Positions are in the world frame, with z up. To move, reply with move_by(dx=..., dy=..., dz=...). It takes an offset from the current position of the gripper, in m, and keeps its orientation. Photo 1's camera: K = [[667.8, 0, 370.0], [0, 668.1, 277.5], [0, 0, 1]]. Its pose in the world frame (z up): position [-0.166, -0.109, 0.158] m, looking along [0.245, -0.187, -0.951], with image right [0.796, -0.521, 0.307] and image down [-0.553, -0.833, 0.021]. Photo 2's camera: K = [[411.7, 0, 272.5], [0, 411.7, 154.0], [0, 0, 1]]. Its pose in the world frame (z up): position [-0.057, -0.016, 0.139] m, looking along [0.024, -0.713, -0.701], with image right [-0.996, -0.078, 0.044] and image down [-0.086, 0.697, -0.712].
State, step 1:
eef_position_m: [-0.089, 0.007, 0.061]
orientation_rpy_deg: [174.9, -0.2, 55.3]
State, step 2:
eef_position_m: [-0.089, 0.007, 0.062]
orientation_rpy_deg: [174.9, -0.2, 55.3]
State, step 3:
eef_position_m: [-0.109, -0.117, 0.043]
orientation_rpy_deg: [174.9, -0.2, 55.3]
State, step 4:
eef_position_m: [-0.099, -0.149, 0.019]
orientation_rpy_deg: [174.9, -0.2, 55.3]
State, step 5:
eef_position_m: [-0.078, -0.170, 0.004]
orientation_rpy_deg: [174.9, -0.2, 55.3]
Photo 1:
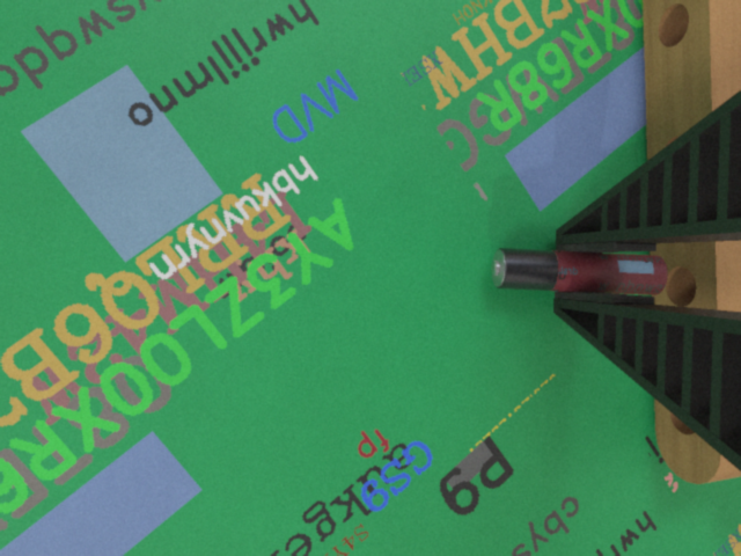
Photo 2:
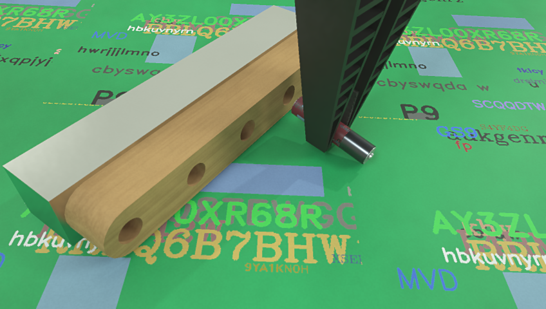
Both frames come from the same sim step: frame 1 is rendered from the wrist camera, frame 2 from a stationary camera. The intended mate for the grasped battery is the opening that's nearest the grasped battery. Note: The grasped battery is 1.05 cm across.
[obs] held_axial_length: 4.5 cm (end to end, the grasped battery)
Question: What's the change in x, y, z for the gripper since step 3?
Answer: [0.031, -0.053, -0.039]
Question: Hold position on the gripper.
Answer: move_by(dx=0.000, dy=0.000, dz=0.000)
